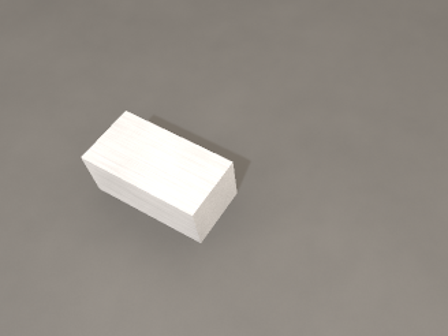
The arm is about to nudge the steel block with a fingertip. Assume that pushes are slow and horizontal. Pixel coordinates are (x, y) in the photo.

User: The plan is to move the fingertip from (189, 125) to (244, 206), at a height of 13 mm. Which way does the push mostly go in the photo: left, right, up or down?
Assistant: down

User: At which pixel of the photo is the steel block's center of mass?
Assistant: (162, 176)

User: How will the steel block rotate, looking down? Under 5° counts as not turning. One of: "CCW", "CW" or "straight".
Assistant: CW
